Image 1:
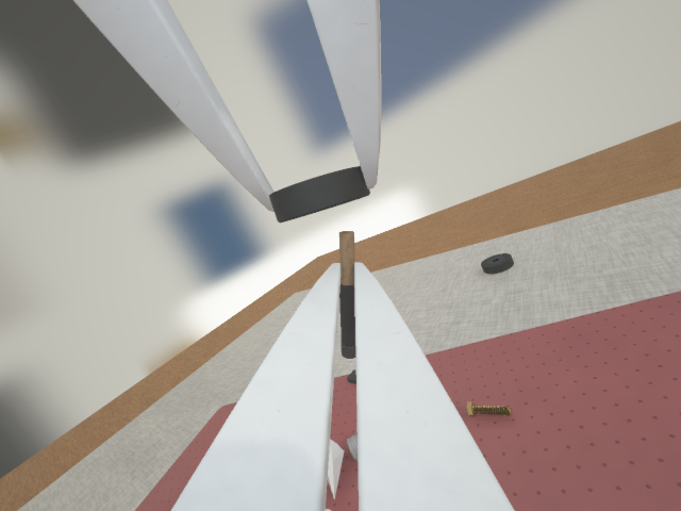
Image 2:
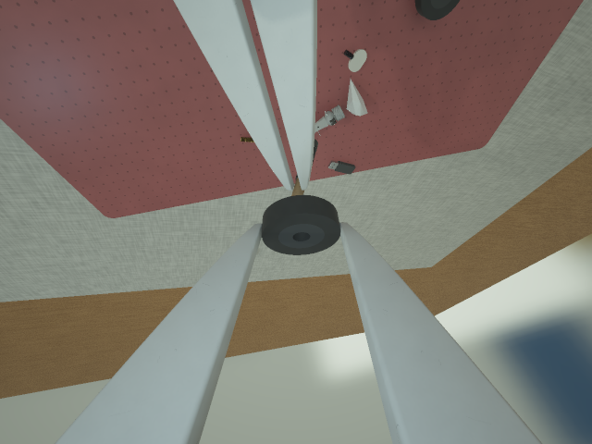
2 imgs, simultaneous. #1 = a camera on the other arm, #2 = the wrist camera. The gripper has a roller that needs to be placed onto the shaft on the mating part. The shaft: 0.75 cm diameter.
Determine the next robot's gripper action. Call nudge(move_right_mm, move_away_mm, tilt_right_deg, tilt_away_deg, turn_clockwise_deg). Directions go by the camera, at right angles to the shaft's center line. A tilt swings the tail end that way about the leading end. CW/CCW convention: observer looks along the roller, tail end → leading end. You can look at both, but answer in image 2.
nudge(-5.3, 10.8, -15, 3, 0)
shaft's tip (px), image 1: (346, 232)
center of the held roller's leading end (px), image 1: (324, 208)
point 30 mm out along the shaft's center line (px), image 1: (344, 167)
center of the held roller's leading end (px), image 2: (300, 218)
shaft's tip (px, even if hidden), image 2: (293, 210)
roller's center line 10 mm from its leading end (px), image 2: (301, 233)
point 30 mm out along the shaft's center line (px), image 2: (281, 251)
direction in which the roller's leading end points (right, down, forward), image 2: [-0.05, -0.82, 0.57]
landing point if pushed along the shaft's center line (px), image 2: (304, 202)
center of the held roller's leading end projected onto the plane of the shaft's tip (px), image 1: (325, 235)
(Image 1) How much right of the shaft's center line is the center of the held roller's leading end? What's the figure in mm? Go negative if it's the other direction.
-9.8
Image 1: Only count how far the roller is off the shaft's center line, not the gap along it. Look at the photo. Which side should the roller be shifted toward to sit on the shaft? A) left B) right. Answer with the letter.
B
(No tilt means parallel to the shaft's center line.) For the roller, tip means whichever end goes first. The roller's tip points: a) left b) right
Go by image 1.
b
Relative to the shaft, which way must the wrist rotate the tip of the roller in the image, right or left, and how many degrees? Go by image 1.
Left, 15 degrees
